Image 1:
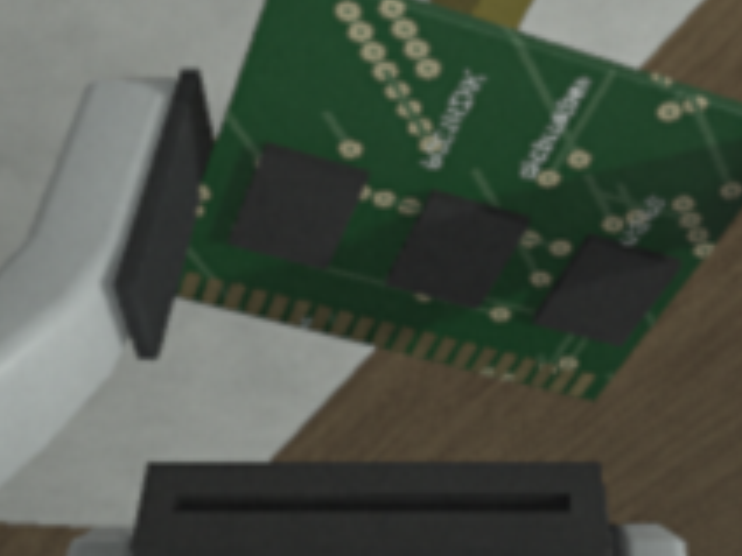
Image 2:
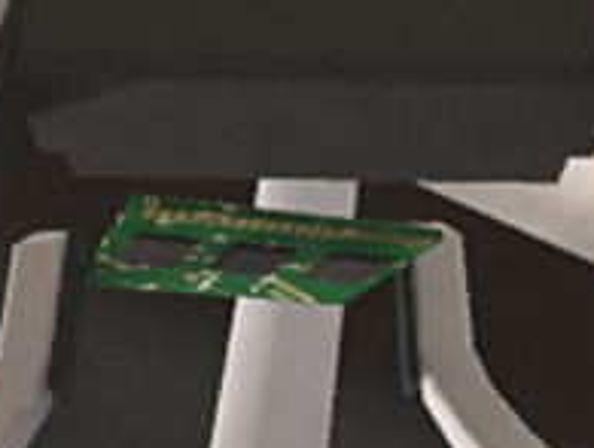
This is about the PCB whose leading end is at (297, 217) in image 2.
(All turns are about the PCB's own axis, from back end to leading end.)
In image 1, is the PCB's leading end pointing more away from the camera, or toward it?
away
